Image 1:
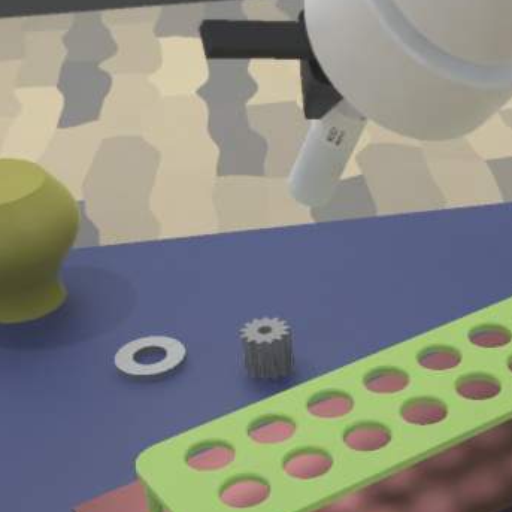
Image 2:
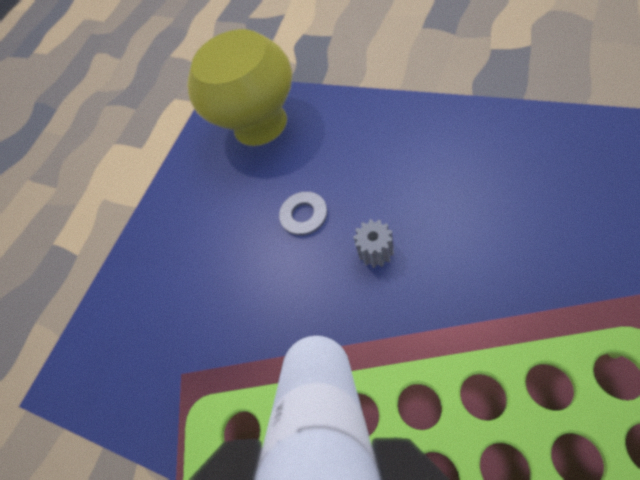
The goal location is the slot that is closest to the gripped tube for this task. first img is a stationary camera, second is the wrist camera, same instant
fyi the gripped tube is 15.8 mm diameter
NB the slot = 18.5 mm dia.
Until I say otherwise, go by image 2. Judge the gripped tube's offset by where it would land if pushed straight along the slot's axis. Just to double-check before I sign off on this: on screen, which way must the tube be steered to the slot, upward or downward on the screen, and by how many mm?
Downward, 4 mm

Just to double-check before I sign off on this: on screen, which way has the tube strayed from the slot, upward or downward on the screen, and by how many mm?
Upward, 4 mm

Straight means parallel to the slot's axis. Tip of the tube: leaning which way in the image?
Left

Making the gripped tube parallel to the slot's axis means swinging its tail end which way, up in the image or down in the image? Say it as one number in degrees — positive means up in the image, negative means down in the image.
29.2

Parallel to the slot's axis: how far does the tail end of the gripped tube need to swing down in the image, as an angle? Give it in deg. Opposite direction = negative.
-29.2
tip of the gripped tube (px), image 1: (308, 190)
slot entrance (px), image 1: (330, 402)
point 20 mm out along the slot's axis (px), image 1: (325, 360)
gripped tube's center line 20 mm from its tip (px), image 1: (325, 152)
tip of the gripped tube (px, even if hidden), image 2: (316, 367)
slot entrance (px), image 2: (357, 415)
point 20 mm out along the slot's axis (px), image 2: (350, 410)
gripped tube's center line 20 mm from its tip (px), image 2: (316, 403)
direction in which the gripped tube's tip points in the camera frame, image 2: [-0.01, -0.02, 1.00]
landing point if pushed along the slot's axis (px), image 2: (360, 406)
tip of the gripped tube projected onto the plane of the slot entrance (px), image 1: (329, 397)

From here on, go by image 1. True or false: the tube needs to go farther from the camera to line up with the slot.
False

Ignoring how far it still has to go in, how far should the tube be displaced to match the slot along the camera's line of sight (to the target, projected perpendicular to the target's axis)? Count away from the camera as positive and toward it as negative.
-4 mm
